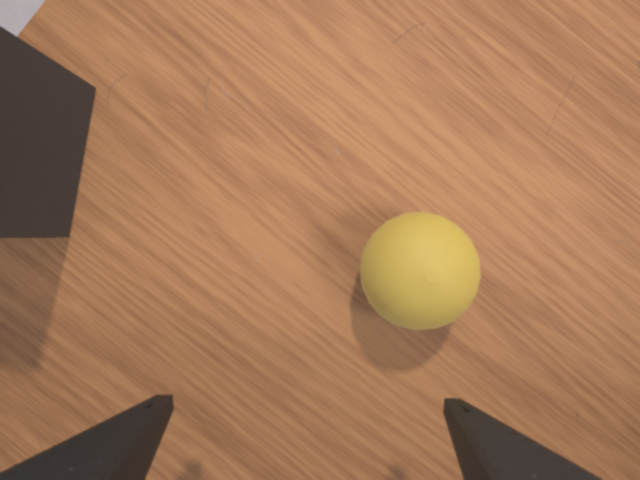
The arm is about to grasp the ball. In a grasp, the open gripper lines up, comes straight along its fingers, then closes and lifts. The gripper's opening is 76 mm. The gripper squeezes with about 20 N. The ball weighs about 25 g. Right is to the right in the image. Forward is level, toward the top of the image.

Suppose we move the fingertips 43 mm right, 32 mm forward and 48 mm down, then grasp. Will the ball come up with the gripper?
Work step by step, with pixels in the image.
Open fingertips: (324, 274) and (521, 275)
Their height above the table: 14 mm
Way in: clear.
The fingers overlap it by 29 mm from their tips.
Width at the pads: 42 mm
Once gripped, the pads press on it head-on.
Weight: about 25 g
Center of mass: (418, 270)
The pads can hold that.
Answer: Yes
